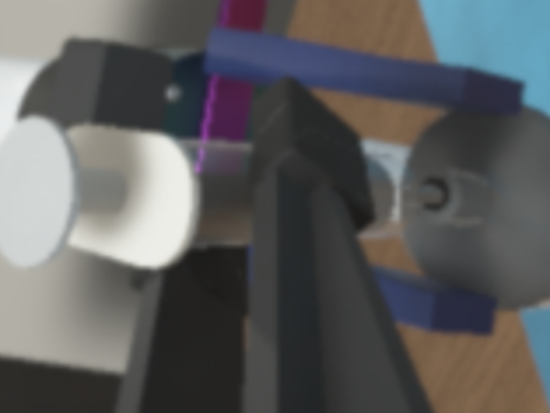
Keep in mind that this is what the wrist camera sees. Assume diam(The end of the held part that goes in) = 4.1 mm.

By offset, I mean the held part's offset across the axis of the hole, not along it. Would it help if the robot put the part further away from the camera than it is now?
Yes
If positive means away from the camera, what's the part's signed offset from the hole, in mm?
-1.7 mm
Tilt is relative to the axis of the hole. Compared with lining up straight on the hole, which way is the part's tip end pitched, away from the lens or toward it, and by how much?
Toward the lens, 7°
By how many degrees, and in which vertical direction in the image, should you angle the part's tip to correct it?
4° down
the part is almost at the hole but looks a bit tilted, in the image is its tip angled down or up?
its tip is angled up.
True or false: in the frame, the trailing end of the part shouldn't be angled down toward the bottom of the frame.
True
